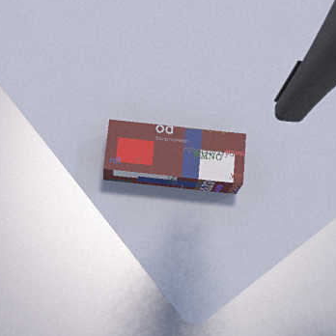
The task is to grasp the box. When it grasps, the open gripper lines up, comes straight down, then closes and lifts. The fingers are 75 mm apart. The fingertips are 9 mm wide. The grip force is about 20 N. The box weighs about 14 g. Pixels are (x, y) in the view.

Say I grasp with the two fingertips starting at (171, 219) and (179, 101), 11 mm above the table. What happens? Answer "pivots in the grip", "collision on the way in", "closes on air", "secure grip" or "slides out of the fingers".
secure grip
